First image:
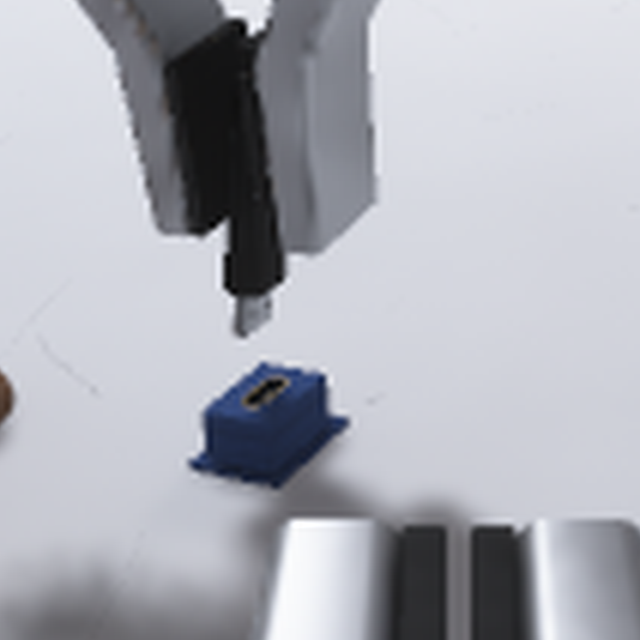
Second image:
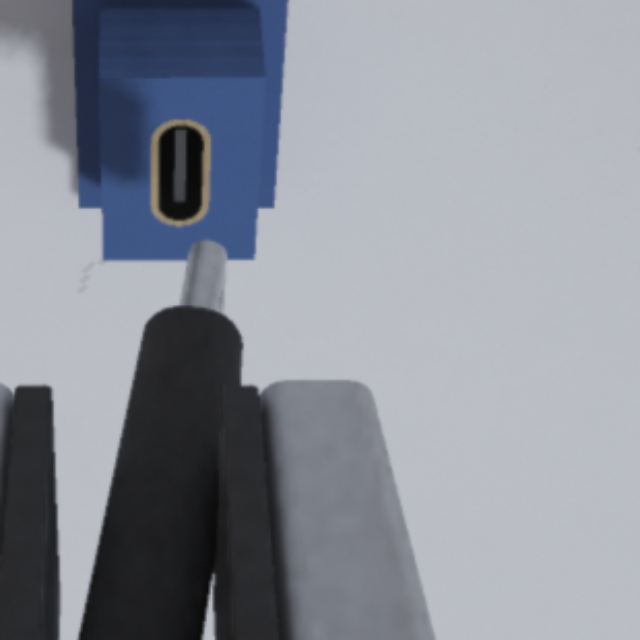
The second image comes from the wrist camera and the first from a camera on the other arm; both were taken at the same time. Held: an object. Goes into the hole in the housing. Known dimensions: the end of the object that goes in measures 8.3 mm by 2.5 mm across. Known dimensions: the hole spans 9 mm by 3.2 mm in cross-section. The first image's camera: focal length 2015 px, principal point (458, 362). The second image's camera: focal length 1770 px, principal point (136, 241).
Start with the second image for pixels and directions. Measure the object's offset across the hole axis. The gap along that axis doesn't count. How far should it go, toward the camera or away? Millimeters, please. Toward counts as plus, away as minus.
+1.0 mm
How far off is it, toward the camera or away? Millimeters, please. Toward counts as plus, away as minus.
-1.0 mm
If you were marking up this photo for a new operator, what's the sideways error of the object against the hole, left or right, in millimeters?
Right, 1.6 mm
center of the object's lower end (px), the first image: (252, 326)
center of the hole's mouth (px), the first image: (264, 392)
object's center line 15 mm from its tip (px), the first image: (257, 234)
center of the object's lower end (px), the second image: (207, 282)
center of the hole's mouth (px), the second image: (180, 173)
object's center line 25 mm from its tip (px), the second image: (150, 592)
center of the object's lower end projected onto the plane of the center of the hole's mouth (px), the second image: (203, 183)
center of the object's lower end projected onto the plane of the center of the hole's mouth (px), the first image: (258, 387)
